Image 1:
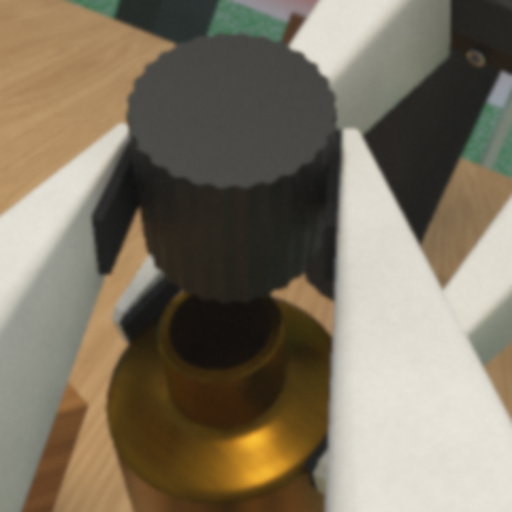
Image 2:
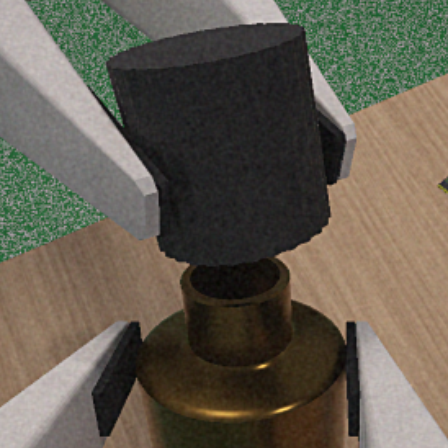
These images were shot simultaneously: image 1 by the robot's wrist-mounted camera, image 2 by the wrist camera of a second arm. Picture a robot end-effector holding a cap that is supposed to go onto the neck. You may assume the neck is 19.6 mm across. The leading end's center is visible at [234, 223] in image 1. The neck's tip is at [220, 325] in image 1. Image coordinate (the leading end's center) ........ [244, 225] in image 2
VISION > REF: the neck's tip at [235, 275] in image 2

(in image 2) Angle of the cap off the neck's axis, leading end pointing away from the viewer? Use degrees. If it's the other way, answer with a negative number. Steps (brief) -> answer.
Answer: Leading end at [244, 225]
20 mm back along its center line: [216, 95]
If it were straight, that would be at [234, 96]
The difference has a component of 3.3 px away from the viewer
At about 2.17 px/mm, that's 3.3 / 2.17 = 1.5 mm
Its back end leans asin(1.5 / 20) = 4° that way, so its leading end points toward the viewer
So: -4
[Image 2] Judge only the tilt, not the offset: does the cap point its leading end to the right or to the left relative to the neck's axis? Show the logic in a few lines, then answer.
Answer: Leading end at [244, 225]
20 mm back along its center line: [216, 95]
If it were straight, that would be at [234, 96]
The difference has a component of 17.7 px to the left
At about 7.16 px/mm, that's 17.7 / 7.16 = 2.5 mm
Its back end leans asin(2.5 / 20) = 7° that way, so its leading end points to the right
So: Right
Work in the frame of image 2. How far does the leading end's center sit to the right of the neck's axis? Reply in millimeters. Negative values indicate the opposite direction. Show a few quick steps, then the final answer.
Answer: Leading end at [244, 225], neck at [235, 275]
Gap along the axis ≈ 14.0 mm
Pushed straight on, it lands at [250, 300]
Its miss has a component of 13.1 px to the right
Scale that way ≈ 5.8 px/mm
Offset = 13.1 / 5.8 = 2.3 mm
So: +2.3
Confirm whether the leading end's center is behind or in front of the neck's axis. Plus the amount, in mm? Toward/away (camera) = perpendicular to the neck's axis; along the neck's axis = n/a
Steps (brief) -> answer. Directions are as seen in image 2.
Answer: Image 2: leading end at [244, 225], neck at [235, 275]
Image 1: leading end at [234, 223], neck at [220, 325]
Let g be the gap along the axis, d the offset away from image 2's camera, and s the offset to the right in image 2
s ≈ 2.3 mm
In image 2 it looks 7.6 mm out along the axis: 0.86 g + 0.51 d - 0.01 s = 7.6
In image 1 it looks 14.7 mm out along the axis: 0.6 g - 0.6 d + 0.53 s = 14.7
Solving: g = 13.9 mm, d = -8.5 mm
So: In front, 8.5 mm
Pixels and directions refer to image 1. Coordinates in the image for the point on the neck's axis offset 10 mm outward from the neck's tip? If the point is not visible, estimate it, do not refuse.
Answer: [215, 284]
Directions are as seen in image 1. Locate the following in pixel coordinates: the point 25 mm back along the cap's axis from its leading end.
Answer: [233, 114]
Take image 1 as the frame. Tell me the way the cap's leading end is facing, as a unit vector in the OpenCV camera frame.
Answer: [-0.08, 0.67, 0.74]
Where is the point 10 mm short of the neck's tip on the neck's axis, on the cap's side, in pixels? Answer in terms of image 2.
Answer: [230, 224]
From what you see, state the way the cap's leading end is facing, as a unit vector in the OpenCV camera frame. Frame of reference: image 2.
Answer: [0.13, 0.83, 0.53]
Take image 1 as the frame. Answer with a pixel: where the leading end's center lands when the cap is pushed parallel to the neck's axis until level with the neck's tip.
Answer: [240, 282]
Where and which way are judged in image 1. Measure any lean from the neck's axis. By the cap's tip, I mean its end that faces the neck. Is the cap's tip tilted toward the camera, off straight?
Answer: No.
